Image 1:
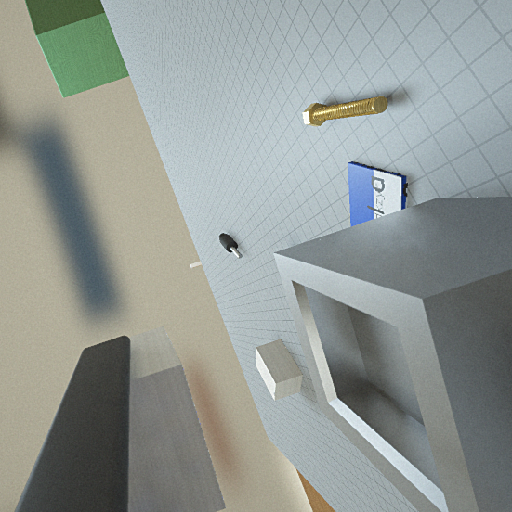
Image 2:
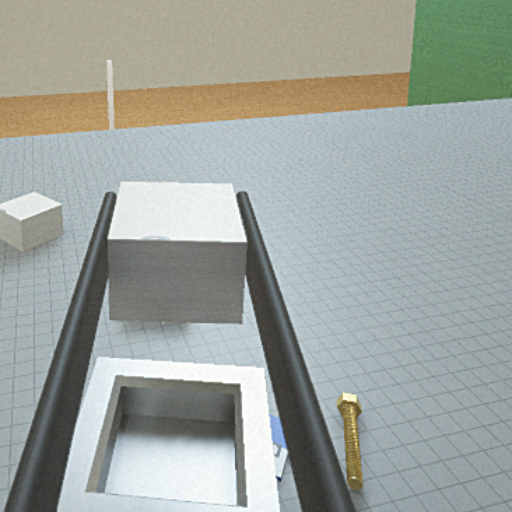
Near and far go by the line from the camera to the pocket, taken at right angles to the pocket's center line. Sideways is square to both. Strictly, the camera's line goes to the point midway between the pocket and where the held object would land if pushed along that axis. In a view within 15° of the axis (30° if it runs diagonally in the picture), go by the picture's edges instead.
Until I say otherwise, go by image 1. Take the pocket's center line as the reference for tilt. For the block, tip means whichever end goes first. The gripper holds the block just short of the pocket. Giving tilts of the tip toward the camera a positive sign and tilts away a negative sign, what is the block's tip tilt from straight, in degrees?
-3°
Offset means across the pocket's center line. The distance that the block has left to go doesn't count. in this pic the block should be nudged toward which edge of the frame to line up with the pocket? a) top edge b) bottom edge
b
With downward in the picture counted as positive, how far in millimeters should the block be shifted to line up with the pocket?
+5.6 mm
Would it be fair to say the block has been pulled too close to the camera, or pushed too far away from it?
pushed
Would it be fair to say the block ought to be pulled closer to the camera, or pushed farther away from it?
pulled
